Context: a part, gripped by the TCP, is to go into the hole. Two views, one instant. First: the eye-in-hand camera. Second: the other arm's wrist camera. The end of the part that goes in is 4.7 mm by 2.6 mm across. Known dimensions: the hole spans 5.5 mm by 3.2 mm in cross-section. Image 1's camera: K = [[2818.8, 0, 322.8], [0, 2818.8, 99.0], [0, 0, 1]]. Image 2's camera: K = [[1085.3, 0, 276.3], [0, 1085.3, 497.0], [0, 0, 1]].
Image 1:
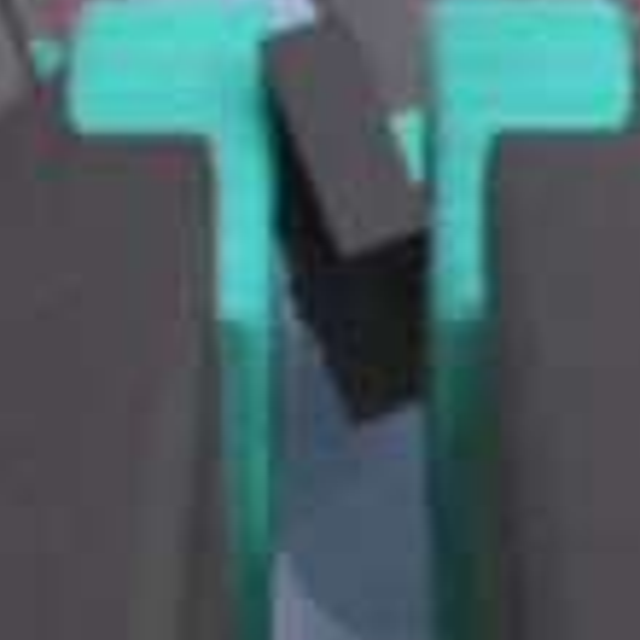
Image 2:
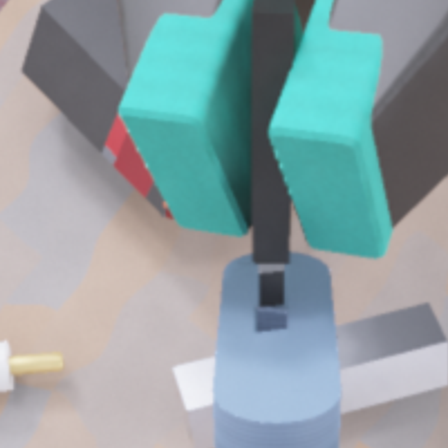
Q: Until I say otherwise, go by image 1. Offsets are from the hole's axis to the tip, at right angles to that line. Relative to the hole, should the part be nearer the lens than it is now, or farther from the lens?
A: Farther

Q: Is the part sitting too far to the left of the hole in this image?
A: No

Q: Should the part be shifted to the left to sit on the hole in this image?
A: Yes
